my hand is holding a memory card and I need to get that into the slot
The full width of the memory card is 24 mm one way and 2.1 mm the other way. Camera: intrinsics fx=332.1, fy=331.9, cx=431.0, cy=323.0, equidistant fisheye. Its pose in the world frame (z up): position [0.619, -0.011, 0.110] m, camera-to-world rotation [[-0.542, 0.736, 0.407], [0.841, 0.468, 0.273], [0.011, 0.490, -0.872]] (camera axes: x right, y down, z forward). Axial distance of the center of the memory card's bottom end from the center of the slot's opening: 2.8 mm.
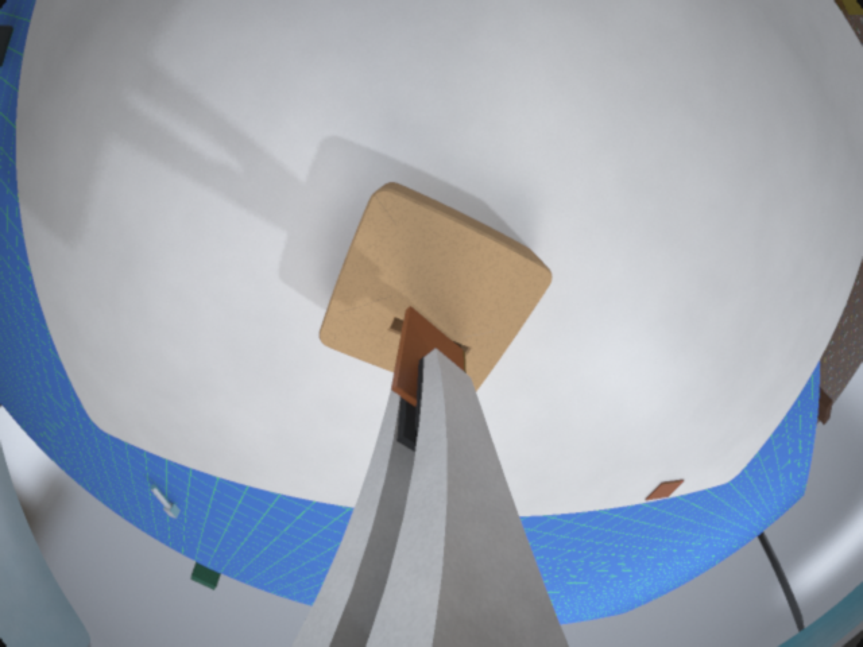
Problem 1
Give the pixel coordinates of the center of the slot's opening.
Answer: [430, 338]
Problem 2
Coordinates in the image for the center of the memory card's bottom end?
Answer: [436, 331]
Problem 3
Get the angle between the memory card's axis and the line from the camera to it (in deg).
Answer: 37
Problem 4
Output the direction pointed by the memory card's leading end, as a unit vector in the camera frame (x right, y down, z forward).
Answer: [0.04, -0.59, 0.81]
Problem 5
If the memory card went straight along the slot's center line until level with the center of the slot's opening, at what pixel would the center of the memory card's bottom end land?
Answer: [436, 326]
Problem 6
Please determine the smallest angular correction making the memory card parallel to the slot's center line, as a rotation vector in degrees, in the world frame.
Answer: [1, -7, 0]
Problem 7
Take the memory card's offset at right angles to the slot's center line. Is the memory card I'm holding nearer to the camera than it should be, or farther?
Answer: It's nearer than it should be.
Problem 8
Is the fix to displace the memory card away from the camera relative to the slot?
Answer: Yes
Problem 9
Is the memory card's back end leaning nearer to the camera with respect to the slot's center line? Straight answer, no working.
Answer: No
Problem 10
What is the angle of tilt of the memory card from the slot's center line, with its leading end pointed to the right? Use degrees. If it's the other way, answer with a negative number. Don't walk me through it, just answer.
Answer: 3
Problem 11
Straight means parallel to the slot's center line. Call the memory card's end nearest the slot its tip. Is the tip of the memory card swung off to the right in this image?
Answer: Yes.
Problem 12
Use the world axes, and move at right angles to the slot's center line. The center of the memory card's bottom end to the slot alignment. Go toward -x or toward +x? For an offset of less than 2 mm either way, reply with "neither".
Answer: +x
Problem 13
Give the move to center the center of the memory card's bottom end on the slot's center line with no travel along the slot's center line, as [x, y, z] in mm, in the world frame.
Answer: [4.9, 0.7, 0.0]
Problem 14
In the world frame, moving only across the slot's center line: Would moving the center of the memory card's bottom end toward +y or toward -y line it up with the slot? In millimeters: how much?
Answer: 0.7 mm +y
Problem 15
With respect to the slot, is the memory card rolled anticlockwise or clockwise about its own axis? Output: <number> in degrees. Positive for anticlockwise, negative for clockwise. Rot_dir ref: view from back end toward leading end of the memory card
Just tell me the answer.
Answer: -20
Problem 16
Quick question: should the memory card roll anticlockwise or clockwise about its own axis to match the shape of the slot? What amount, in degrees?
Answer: 20° anticlockwise
